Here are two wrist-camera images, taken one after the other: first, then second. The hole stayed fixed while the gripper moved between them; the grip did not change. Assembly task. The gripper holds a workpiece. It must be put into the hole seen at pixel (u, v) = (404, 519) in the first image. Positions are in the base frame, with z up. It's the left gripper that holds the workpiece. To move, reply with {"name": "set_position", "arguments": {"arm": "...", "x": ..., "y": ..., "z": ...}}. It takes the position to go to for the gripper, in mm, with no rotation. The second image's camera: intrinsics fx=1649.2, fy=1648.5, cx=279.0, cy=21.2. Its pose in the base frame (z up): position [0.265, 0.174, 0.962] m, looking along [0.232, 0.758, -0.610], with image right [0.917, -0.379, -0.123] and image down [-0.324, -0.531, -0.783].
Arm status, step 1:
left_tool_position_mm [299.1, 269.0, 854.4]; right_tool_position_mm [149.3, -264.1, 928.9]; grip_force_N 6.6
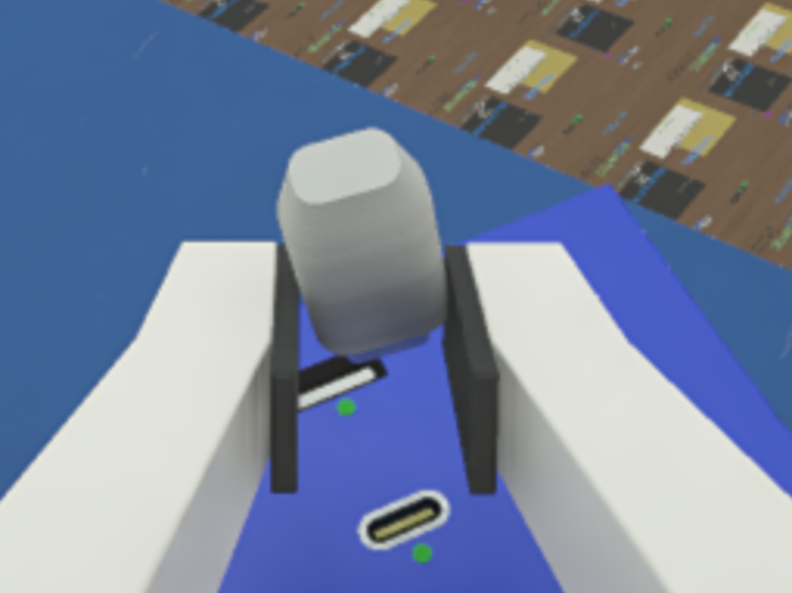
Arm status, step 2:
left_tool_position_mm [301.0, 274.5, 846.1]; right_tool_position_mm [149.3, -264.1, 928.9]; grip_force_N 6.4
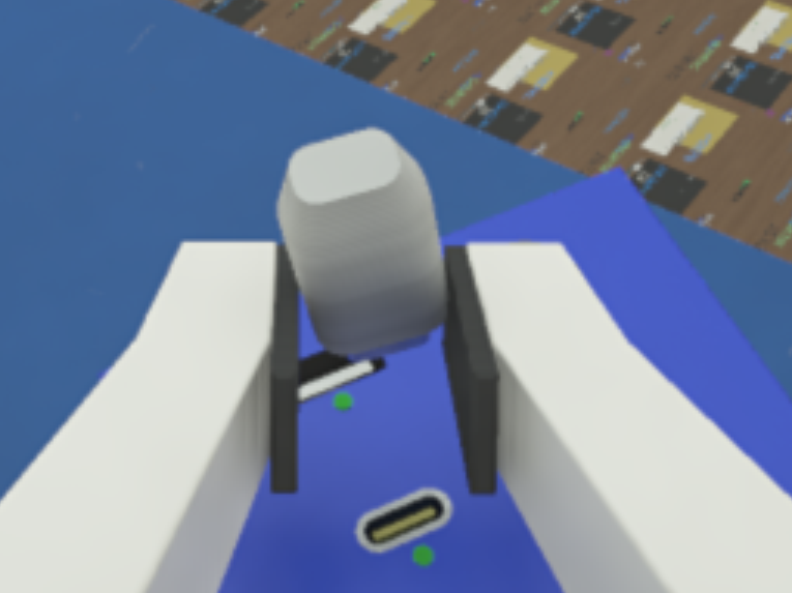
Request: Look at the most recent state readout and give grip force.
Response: 6.4 N
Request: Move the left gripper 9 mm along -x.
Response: {"name": "set_position", "arguments": {"arm": "left", "x": 292.0, "y": 274.5, "z": 846.1}}
